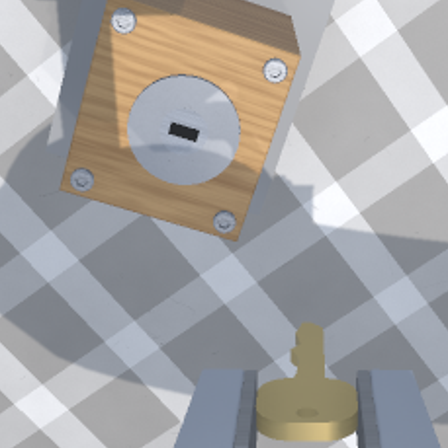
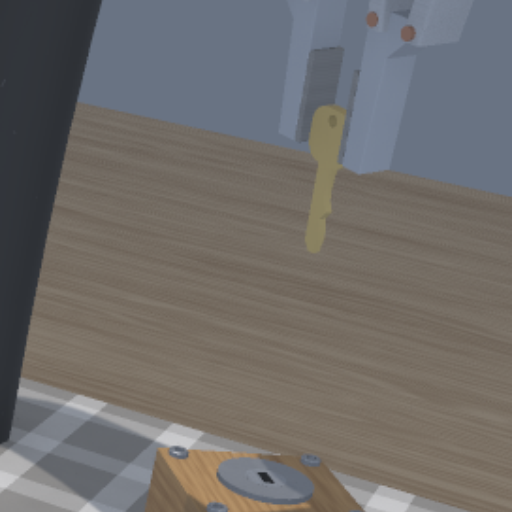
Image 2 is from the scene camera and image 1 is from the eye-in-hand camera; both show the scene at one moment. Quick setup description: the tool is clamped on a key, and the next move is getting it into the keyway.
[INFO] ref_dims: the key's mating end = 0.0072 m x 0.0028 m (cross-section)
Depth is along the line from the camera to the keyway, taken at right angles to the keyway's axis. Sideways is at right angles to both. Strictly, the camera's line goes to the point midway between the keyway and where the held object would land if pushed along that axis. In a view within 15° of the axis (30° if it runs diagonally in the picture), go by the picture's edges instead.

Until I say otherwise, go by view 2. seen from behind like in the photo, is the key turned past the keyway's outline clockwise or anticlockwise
anticlockwise

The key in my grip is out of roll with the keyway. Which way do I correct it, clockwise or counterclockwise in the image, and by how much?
Clockwise, by 19.2°.

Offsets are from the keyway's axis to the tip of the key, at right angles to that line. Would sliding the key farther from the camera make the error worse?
Yes

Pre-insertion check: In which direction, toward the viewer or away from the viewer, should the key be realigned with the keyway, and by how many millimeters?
Toward the viewer, 40 mm

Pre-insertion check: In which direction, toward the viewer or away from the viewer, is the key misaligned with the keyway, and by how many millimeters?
Away from the viewer, 40 mm

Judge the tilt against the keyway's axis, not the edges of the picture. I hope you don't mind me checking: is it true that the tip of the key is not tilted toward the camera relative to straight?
Yes

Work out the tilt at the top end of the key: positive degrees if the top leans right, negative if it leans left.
-2.3°
